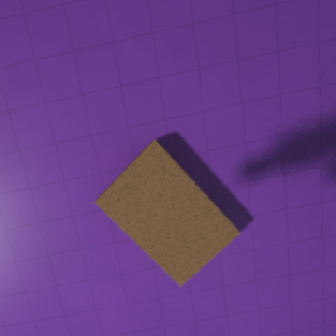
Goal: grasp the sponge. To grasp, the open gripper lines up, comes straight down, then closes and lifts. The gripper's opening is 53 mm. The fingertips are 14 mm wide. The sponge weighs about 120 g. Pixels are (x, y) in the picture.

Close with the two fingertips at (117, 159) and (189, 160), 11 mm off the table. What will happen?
It slips out as the fingers close.
